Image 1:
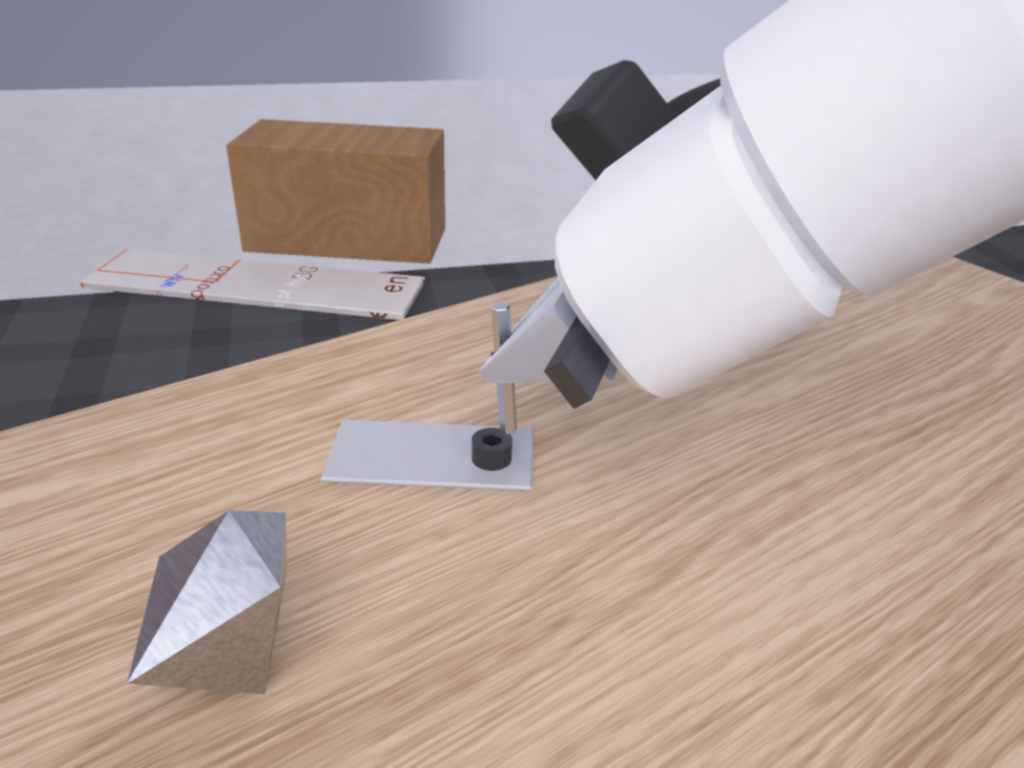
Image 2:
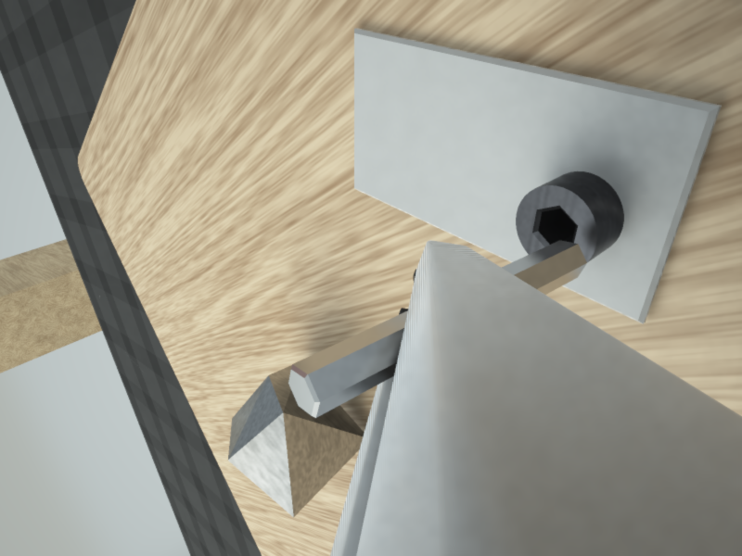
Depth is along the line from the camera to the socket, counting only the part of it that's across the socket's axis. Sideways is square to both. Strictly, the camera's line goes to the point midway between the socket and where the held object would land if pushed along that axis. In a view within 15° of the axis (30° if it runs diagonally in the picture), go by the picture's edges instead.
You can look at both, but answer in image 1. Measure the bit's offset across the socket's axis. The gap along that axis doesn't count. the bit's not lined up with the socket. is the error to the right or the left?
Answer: to the right
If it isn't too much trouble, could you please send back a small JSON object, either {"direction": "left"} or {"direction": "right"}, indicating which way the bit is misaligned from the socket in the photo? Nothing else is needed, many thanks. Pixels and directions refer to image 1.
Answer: {"direction": "right"}
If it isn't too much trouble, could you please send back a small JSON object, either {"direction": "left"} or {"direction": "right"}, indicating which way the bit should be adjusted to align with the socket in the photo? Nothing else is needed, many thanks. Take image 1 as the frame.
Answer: {"direction": "left"}
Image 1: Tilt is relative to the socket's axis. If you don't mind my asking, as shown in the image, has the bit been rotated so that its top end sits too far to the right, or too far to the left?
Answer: Its top end sits 5° too far to the left.
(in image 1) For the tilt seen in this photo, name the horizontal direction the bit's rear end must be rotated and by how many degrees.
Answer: Right, 5°
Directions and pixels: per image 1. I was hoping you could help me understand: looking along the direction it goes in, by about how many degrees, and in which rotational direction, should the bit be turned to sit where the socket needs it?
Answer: 16° counterclockwise
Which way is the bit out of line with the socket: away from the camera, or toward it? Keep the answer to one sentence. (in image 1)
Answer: It is out of line toward the camera.
